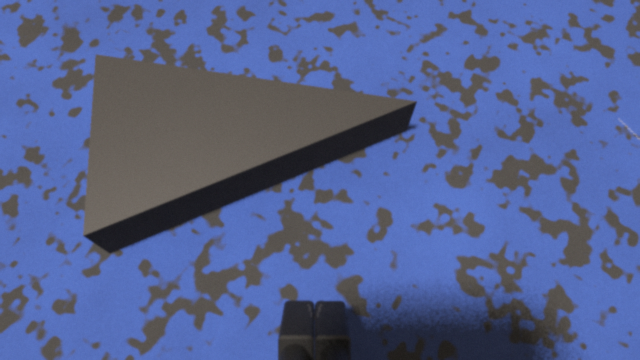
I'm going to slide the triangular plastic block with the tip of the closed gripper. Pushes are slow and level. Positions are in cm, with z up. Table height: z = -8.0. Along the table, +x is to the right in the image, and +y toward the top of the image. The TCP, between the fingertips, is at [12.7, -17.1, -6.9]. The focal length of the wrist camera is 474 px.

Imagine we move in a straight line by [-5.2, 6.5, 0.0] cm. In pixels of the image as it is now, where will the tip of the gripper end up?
[141, 120]

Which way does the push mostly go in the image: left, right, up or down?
up

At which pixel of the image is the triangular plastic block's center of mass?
[208, 139]

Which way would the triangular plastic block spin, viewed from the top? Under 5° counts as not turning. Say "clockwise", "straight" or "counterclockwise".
clockwise
